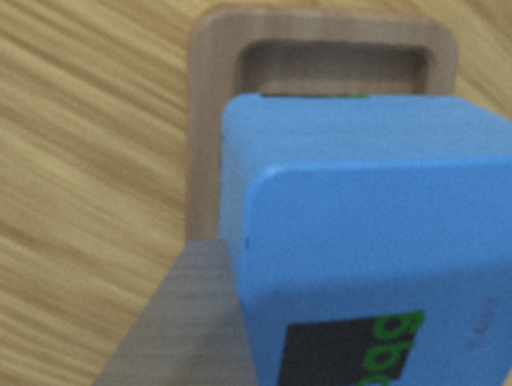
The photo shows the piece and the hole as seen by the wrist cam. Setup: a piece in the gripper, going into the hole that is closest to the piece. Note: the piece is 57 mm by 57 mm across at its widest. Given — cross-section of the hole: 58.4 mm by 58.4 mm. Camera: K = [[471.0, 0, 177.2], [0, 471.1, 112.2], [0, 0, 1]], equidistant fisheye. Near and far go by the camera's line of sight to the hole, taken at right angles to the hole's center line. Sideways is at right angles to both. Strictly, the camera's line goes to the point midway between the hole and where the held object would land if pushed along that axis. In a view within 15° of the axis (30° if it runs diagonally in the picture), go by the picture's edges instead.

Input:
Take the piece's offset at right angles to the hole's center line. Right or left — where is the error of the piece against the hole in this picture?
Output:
Left
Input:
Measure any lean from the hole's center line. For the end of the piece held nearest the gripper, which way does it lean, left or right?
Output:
right
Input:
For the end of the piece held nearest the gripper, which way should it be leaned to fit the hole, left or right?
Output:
left
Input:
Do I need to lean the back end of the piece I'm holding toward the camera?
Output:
No.
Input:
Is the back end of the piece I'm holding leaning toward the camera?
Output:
Yes.
